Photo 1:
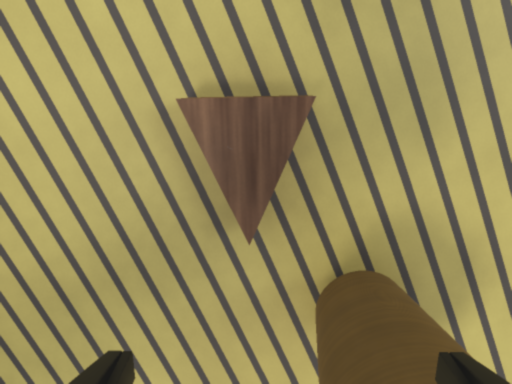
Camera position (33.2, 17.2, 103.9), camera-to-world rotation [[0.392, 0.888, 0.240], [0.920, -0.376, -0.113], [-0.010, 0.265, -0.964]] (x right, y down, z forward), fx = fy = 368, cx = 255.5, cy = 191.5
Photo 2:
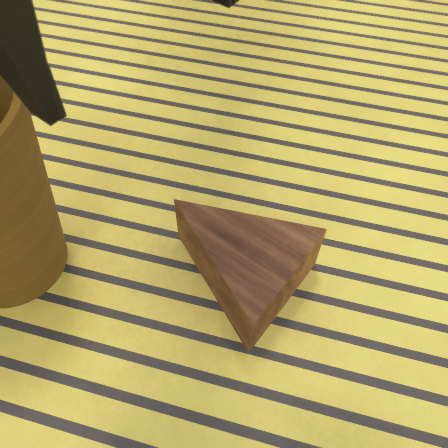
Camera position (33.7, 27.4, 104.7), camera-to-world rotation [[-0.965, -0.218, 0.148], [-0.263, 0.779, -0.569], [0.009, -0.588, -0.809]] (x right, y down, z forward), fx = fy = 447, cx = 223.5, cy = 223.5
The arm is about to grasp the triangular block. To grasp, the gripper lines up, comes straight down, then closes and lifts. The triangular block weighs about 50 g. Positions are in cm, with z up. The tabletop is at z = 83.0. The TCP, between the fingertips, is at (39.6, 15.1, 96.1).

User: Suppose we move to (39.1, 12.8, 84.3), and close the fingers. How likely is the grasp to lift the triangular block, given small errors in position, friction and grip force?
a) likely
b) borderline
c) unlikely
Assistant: b
